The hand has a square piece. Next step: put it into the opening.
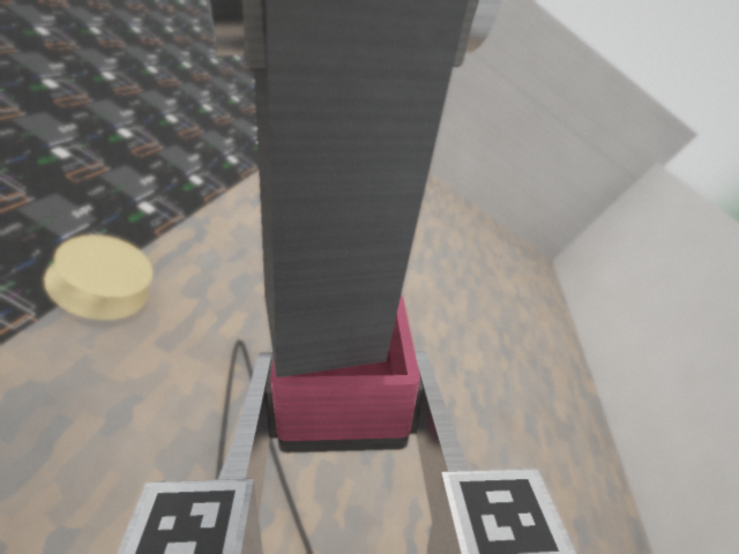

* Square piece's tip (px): [322, 328]
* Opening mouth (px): [345, 333]
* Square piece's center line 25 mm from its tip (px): [329, 234]
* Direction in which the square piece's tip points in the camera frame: [-0.12, 0.75, 0.65]
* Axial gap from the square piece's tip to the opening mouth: 0.004 m
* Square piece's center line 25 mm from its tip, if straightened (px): [321, 228]
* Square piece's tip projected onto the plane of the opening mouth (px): [322, 340]
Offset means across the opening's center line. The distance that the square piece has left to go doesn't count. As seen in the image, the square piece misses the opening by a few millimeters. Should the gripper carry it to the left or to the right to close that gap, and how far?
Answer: To the right, 5 mm
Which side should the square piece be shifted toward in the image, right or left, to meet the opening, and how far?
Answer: Right, 5 mm
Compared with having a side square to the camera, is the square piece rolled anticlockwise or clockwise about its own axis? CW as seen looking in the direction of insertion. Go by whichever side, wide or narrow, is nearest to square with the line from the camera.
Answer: Anticlockwise
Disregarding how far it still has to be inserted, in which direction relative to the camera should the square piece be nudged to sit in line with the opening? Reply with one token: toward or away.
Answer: away
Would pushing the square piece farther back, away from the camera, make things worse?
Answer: No
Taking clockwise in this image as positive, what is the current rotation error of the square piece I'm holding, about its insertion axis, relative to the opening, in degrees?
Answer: -12°
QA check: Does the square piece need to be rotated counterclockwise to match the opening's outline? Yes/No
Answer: No
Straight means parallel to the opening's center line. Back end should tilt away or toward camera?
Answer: away
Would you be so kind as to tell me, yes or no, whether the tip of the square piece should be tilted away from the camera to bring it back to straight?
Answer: No
